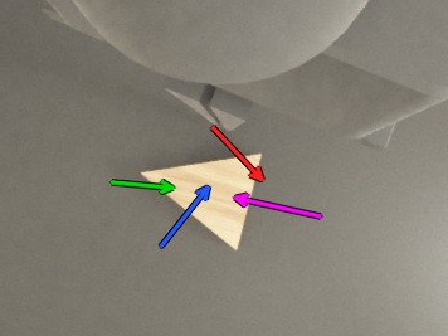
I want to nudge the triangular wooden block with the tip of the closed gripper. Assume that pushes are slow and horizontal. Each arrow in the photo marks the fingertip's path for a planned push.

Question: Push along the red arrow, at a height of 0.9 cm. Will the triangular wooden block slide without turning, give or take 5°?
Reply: No
